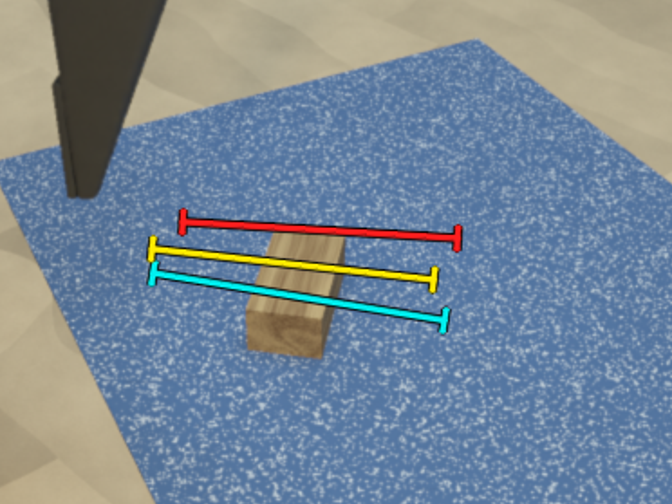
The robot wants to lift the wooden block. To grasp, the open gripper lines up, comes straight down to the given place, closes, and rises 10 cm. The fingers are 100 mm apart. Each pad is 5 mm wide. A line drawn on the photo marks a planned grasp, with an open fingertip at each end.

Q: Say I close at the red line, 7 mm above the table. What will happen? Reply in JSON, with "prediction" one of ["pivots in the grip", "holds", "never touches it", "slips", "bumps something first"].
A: {"prediction": "never touches it"}
